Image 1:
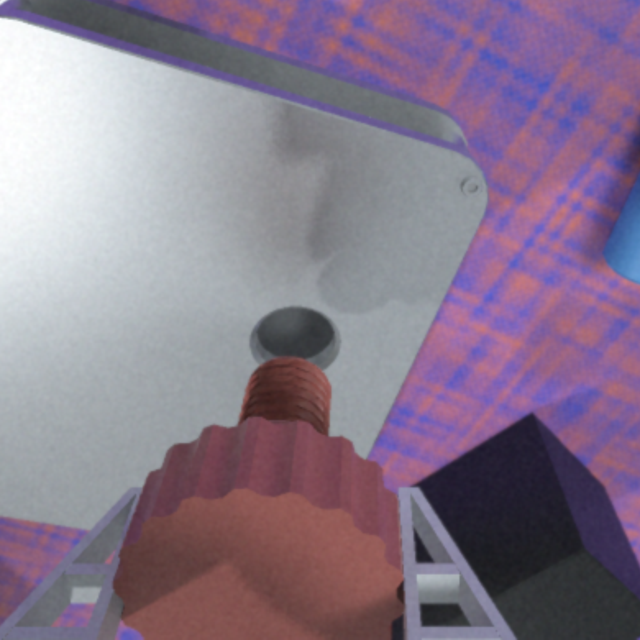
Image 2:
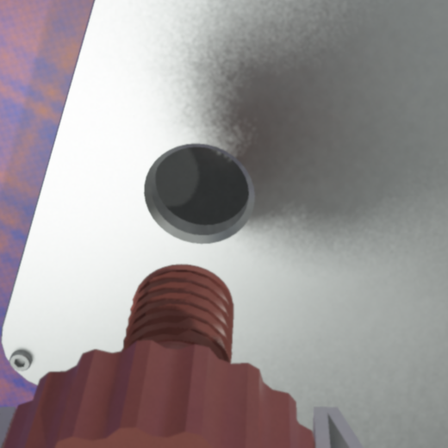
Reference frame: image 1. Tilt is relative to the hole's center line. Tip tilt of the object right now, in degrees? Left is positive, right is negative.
-4°

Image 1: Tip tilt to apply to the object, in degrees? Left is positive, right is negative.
+4°

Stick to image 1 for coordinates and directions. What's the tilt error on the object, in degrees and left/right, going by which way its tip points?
4° right

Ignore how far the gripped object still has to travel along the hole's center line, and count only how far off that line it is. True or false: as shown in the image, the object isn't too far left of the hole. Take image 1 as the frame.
False

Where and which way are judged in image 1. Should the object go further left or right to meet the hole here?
right

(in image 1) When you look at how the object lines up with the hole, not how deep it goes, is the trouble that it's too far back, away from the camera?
No

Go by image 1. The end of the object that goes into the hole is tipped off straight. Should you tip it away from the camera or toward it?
toward

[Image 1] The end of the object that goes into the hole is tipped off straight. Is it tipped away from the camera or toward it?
away

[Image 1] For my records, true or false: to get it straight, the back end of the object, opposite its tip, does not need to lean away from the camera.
False
